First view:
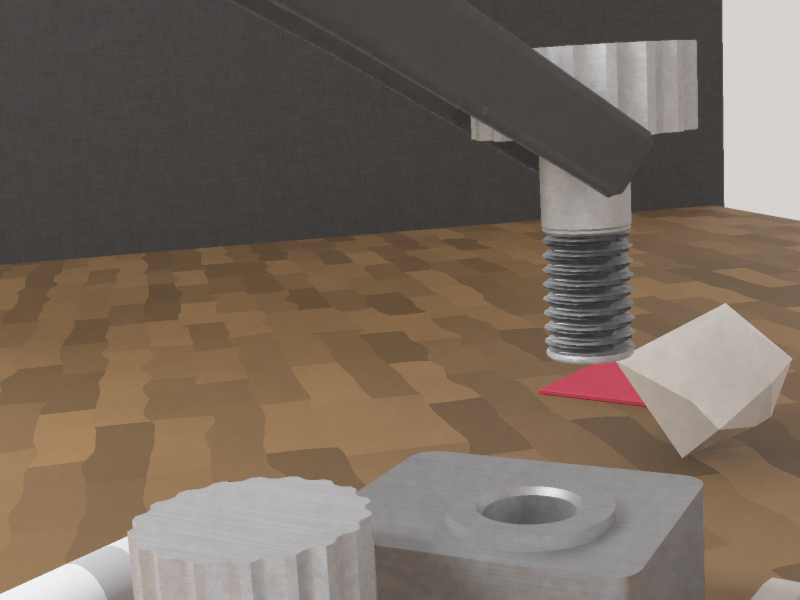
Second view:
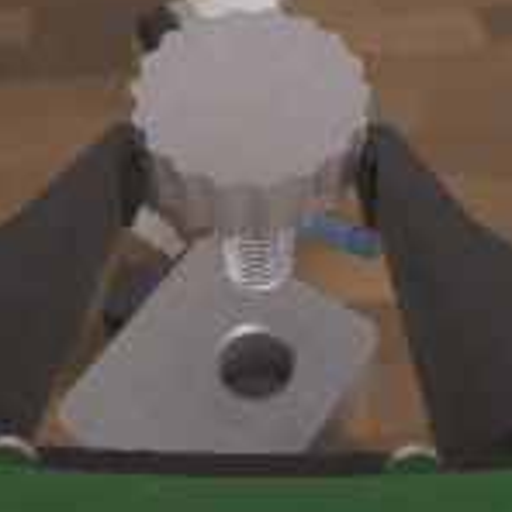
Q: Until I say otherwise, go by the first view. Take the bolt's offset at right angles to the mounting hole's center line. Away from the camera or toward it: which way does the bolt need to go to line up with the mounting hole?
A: toward
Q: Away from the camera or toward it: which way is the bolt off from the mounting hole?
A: away
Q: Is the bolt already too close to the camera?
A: No
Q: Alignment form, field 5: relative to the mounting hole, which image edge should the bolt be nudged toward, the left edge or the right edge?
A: Left edge
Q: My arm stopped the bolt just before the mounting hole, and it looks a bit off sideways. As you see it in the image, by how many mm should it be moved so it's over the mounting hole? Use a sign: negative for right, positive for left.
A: +14.6 mm
